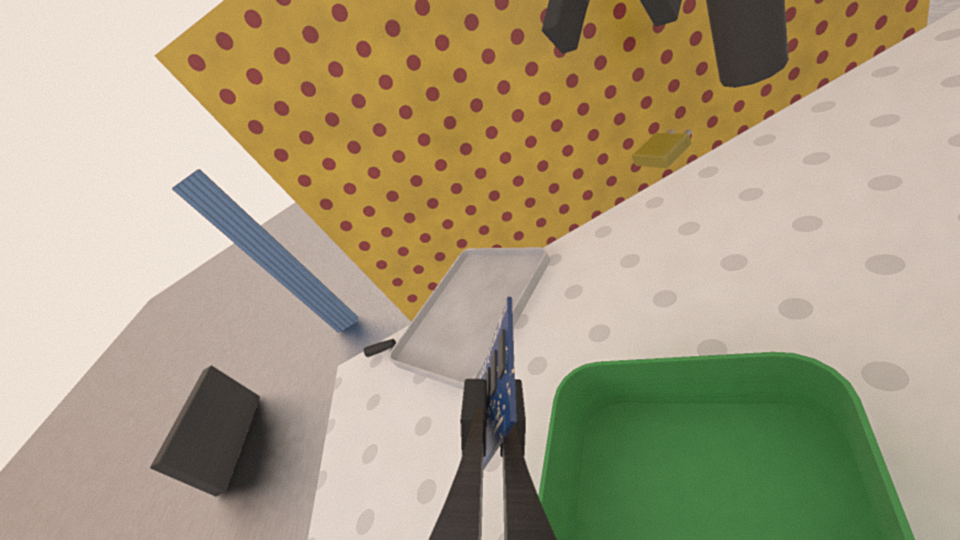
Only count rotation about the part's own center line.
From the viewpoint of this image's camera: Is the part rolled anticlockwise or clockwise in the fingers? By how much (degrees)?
clockwise, 10°
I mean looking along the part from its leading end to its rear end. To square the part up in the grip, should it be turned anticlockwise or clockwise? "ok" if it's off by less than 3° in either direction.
clockwise
